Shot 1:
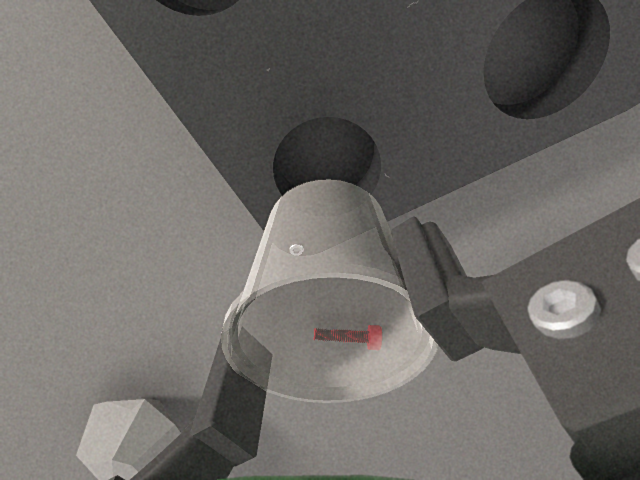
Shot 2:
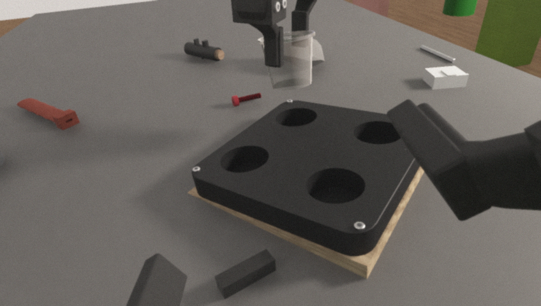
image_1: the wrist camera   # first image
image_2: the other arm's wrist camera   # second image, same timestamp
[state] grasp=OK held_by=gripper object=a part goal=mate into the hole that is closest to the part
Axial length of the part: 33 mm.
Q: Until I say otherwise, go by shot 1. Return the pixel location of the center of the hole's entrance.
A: (327,170)
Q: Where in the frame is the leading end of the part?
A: (326,229)
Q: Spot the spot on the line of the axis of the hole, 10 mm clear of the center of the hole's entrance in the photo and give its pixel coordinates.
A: (329,187)
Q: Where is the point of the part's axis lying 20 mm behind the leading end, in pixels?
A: (328,293)
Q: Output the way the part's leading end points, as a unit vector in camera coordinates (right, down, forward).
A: [-0.01, -0.64, 0.77]
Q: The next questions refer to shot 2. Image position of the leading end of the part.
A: (291,84)
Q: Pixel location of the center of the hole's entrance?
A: (296,116)
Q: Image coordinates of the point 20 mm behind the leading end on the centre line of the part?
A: (288,55)
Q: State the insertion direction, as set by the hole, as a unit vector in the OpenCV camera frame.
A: [0.12, 0.85, 0.52]
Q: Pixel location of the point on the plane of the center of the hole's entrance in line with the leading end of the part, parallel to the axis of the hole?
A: (294,114)
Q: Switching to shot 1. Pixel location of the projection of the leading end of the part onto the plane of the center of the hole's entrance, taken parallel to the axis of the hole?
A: (322,185)
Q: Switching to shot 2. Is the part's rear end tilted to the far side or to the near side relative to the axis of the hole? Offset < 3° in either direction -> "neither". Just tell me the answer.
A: far side
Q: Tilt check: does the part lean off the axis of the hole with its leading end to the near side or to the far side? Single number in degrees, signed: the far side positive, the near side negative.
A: -6.4
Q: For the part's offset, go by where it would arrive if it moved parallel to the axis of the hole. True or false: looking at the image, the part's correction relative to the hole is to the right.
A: True
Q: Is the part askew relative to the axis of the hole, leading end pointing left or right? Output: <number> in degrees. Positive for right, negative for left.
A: 1.2
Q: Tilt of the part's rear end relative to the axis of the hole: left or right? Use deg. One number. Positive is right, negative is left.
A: -1.2
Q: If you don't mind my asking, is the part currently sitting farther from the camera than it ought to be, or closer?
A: farther
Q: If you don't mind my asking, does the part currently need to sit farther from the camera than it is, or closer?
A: closer
